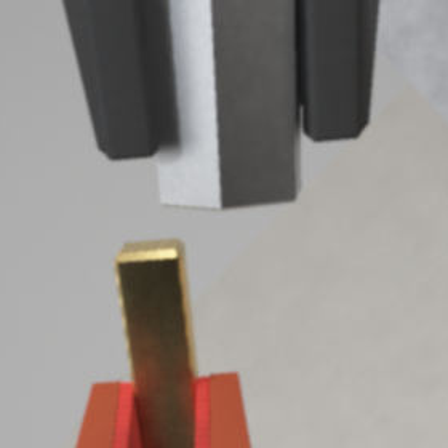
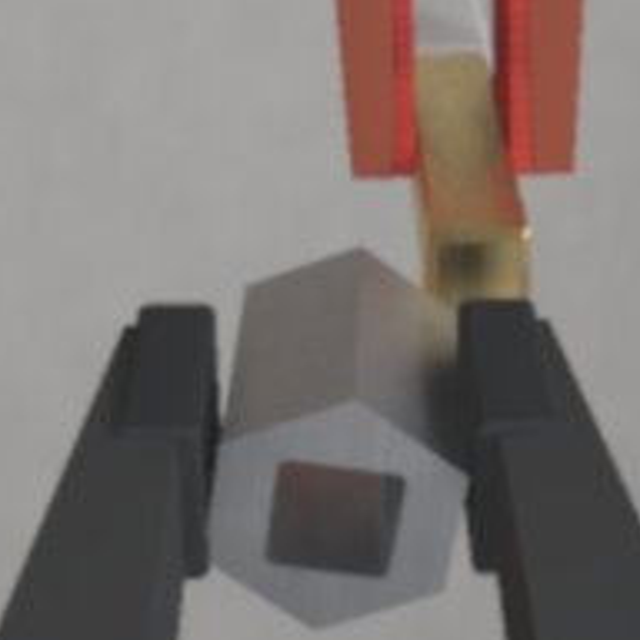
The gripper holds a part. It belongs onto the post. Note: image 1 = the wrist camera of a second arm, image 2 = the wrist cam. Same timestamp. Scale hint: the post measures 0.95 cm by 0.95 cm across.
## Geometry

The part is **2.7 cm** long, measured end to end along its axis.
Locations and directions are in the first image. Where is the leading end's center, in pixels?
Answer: (233, 198)

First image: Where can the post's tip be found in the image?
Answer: (149, 245)

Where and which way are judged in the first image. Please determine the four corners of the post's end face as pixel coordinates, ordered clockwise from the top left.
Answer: (125, 242), (178, 237), (174, 249), (118, 254)

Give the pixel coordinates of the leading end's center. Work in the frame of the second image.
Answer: (343, 352)

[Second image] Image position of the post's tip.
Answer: (479, 280)

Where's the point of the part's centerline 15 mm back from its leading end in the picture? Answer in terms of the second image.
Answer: (338, 440)

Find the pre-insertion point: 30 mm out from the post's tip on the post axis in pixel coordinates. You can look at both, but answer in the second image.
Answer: (509, 456)

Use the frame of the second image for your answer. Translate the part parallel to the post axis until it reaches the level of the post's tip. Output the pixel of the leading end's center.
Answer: (342, 326)

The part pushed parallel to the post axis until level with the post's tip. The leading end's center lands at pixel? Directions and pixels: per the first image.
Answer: (235, 232)

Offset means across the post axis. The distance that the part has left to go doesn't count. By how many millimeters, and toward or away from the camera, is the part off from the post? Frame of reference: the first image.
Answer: 4 mm away from the camera.

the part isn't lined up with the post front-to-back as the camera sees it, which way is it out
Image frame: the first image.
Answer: back, away from the camera

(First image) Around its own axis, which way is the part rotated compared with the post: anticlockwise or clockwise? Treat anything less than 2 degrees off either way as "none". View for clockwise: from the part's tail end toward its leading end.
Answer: clockwise

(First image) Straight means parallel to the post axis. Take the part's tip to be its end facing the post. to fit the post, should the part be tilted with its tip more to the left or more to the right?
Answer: right

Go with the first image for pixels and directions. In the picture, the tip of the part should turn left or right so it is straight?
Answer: right

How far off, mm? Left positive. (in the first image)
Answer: -13 mm

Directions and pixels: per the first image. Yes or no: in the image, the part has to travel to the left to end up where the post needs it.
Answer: Yes
